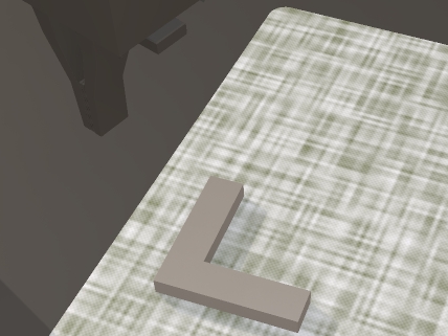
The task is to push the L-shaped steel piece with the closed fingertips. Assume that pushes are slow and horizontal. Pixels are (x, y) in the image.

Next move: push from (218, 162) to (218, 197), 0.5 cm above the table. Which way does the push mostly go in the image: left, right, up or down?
down

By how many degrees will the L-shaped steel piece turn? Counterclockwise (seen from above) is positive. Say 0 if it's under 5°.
0
